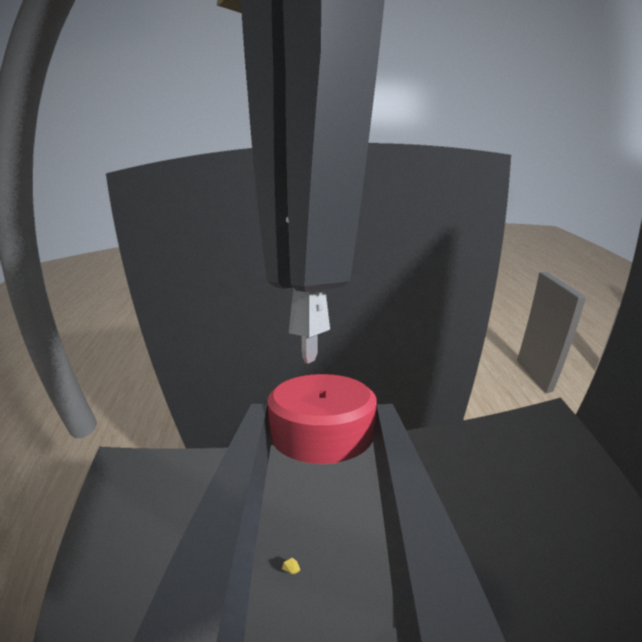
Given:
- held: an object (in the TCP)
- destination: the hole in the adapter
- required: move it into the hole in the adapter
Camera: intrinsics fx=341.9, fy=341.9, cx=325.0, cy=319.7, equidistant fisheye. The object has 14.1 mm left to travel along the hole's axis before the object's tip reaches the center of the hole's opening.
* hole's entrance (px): [322, 394]
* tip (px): [310, 361]
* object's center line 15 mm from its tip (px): [309, 311]
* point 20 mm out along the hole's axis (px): [322, 335]
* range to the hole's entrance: 11.3 cm
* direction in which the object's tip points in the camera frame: [0.00, 0.97, 0.22]
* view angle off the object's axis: 70.2 deg
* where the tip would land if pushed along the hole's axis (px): [310, 404]

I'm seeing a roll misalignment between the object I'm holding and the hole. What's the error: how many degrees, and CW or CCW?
33.5° CW

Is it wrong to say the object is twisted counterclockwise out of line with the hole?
Yes

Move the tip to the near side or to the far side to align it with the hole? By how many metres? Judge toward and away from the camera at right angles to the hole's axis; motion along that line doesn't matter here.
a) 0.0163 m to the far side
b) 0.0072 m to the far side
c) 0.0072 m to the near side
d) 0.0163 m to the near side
b

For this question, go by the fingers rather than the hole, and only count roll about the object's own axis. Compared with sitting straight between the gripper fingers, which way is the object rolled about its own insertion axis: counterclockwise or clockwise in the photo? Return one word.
counterclockwise
